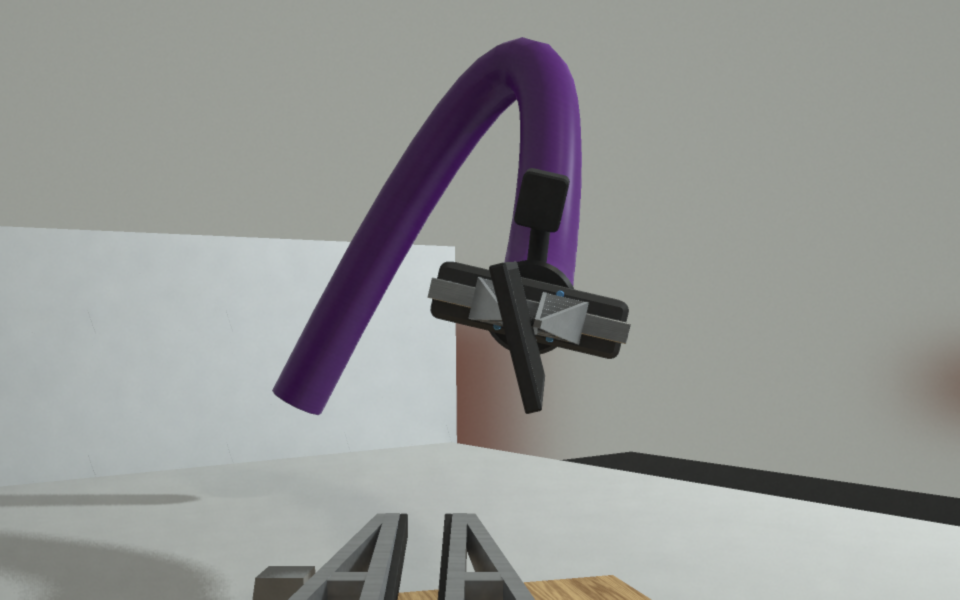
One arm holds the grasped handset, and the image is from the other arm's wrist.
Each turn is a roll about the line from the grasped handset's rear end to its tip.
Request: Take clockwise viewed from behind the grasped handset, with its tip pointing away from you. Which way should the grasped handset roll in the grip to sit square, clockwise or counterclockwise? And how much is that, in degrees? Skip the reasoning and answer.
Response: counterclockwise, 27.0°
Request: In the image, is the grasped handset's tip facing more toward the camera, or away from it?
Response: toward
